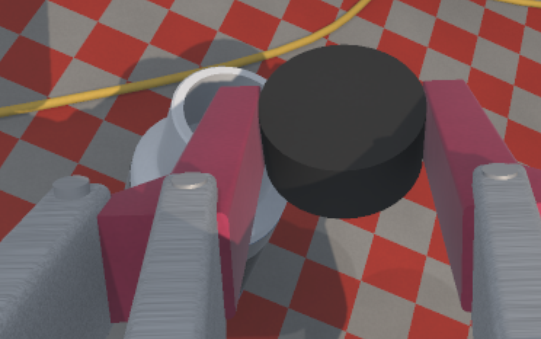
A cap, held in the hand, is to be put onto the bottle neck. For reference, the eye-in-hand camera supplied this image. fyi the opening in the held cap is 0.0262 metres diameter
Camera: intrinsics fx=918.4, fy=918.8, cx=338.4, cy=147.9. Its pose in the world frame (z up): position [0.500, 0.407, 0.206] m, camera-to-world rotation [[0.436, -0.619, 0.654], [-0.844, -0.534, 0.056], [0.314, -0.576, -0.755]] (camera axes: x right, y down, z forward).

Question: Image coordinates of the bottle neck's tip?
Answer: (235, 114)

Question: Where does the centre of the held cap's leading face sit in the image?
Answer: (343, 154)

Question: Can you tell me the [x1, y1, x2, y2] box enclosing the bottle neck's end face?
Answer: [174, 66, 294, 164]

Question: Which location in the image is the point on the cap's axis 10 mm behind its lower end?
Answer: (342, 119)

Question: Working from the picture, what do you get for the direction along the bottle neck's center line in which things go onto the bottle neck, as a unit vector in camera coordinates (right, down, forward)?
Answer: [-0.31, 0.58, 0.75]

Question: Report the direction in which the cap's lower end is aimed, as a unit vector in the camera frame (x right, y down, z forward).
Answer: [0.02, 0.63, 0.78]

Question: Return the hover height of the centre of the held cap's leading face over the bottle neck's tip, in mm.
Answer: 9.2 mm

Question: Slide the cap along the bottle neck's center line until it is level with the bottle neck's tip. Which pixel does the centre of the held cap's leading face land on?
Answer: (328, 181)

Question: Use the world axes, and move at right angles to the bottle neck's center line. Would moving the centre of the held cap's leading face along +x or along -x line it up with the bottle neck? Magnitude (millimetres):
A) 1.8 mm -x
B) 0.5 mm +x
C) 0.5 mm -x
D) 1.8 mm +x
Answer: D

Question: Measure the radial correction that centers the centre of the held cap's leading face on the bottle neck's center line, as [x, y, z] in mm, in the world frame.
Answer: [1.8, 22.7, 0.0]

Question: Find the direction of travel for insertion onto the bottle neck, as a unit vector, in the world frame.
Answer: [0.00, 0.00, -1.00]

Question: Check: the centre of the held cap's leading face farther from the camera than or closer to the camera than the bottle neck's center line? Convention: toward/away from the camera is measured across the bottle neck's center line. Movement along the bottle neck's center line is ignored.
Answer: Closer

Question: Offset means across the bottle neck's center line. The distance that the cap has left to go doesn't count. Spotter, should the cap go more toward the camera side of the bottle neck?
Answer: No

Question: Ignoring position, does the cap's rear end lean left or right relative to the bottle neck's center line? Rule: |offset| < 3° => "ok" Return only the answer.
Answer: Left
